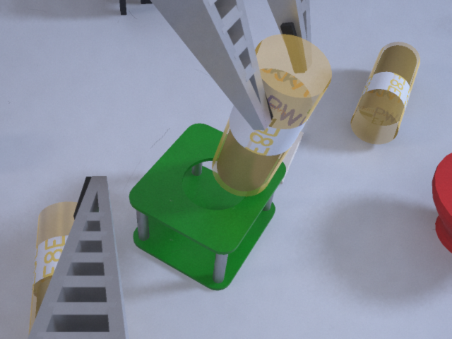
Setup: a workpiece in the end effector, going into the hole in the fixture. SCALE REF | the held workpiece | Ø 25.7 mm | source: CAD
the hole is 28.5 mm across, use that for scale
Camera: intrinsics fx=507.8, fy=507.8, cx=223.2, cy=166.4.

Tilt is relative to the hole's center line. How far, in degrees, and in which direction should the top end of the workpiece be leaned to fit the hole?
9° to the left

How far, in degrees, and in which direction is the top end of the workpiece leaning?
9° to the right

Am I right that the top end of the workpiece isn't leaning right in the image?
No

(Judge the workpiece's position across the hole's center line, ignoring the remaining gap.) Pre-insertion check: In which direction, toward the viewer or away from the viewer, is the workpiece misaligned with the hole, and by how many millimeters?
Away from the viewer, 4 mm

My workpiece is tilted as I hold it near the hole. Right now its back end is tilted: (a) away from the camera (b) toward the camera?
b

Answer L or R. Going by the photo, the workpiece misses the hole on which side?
R
